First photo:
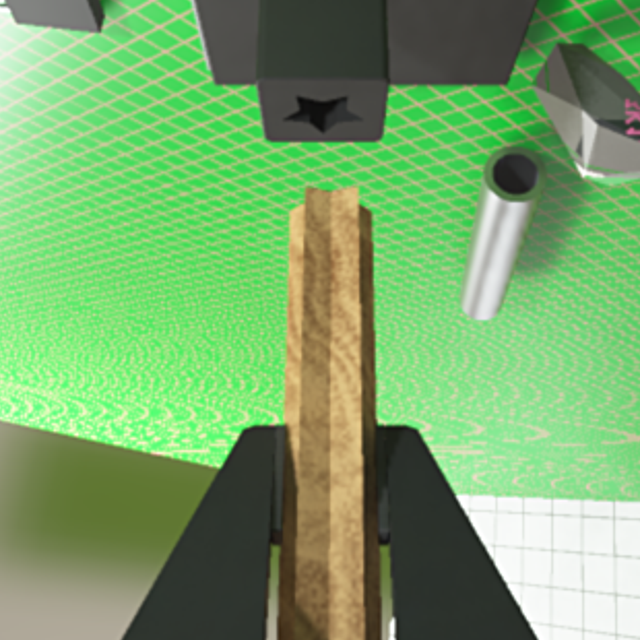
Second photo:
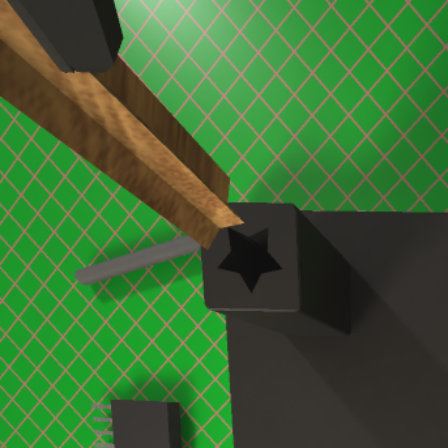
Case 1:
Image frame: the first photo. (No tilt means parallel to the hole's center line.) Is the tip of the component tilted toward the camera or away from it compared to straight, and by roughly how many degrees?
Away from the camera, 6°
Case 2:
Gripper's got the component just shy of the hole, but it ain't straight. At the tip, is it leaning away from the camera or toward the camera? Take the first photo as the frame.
Away
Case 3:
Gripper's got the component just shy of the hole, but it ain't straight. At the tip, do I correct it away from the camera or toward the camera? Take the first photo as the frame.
Toward
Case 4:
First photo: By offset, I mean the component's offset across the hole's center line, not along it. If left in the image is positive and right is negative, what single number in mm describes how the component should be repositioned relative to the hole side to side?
+1.5 mm
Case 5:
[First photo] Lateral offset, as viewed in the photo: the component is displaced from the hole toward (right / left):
Right
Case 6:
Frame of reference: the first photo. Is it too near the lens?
Yes
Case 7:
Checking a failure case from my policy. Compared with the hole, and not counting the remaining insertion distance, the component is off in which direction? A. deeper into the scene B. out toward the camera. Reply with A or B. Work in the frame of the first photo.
B
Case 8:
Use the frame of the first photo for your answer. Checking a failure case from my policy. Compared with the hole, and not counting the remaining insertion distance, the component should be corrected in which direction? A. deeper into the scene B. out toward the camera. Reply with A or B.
A
